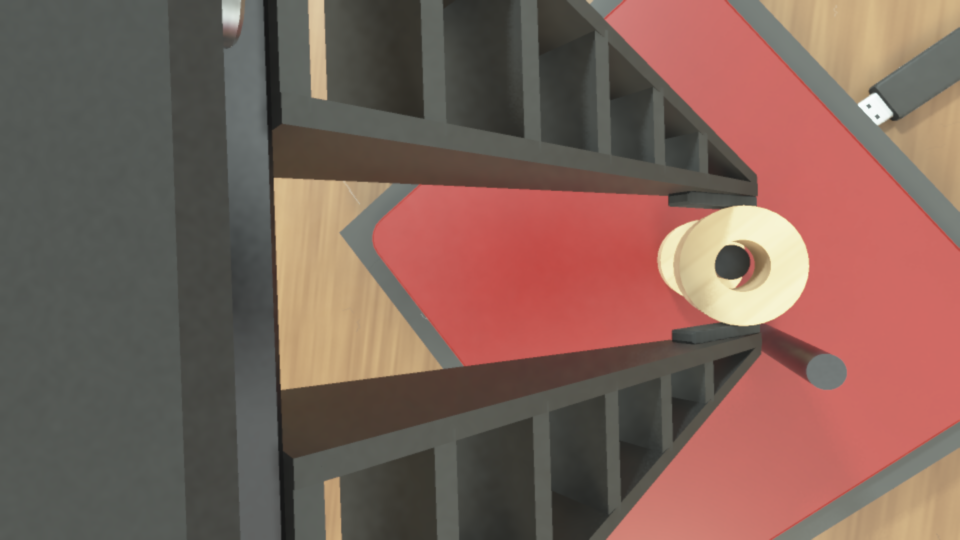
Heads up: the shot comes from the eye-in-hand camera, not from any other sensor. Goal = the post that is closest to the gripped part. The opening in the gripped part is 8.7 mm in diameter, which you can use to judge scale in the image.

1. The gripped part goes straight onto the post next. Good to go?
Yes. It's lined up and straight, so push it straight on.
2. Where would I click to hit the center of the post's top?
(731, 262)
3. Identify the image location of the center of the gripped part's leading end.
(729, 265)
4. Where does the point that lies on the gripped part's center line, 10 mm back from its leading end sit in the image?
(740, 265)
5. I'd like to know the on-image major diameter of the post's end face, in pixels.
38 px
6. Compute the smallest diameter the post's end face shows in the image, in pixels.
35 px
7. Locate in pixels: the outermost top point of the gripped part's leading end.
(729, 211)
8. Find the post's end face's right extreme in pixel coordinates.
(750, 262)
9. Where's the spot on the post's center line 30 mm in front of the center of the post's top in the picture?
(775, 265)
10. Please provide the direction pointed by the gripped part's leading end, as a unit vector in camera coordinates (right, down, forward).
[0.23, -0.02, 0.97]
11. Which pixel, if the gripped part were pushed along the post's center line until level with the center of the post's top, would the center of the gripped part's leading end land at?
(728, 265)
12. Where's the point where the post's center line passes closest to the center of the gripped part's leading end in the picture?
(731, 262)
